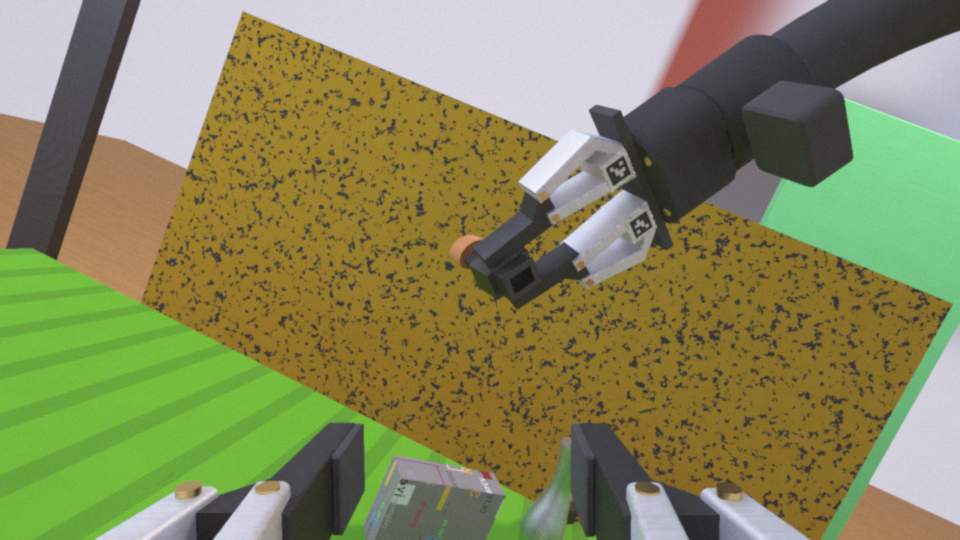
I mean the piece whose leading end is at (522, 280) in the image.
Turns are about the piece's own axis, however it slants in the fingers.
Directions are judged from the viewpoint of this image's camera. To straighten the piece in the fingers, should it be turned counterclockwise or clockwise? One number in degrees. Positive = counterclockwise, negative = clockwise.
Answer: 9
